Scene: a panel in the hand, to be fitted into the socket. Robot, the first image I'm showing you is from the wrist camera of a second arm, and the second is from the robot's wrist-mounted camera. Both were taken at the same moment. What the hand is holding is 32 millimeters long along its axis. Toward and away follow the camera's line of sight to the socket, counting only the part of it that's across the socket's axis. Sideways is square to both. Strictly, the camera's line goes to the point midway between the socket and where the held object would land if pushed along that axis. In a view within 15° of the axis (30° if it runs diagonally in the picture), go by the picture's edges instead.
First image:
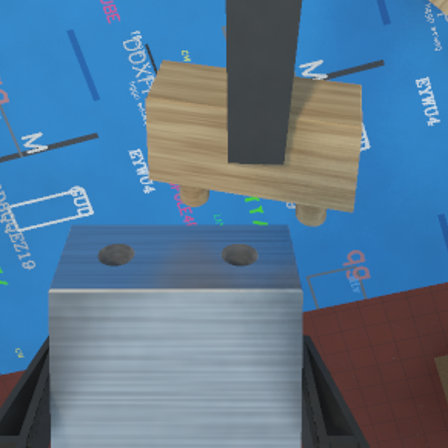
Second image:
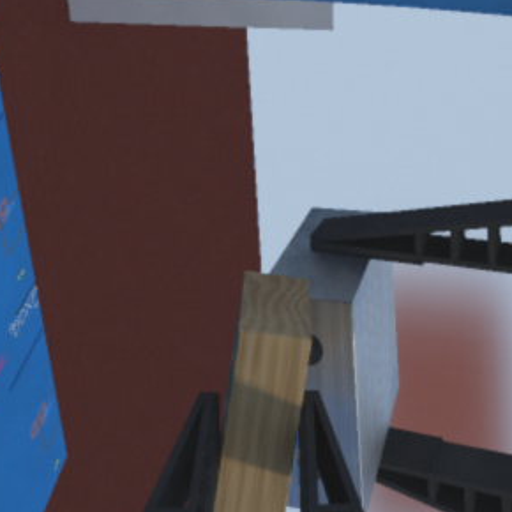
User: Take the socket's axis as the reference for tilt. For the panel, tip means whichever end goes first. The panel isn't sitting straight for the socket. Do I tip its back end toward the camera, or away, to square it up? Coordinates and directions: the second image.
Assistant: Away

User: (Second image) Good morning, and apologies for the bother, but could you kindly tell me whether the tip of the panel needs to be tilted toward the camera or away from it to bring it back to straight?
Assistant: Toward

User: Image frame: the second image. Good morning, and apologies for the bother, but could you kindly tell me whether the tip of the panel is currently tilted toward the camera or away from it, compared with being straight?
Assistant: Away

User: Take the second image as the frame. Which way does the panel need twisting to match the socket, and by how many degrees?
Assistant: Counterclockwise, 12°

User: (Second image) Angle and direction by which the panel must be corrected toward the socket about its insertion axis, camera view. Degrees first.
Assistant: 12° counterclockwise

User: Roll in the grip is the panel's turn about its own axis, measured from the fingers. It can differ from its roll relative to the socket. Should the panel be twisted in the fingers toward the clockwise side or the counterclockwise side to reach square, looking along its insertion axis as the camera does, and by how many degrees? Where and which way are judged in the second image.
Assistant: the counterclockwise side, 9 degrees

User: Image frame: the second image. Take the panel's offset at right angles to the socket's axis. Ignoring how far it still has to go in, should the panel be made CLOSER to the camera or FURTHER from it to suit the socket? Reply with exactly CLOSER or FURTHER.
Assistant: FURTHER

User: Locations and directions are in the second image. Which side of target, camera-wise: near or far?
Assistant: Near.

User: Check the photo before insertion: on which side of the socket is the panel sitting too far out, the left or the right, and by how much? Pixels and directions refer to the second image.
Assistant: The left, 15.0 mm

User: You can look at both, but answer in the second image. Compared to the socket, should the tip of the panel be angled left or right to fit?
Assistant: Right.

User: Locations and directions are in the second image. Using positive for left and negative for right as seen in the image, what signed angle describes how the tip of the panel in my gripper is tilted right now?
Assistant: 16°
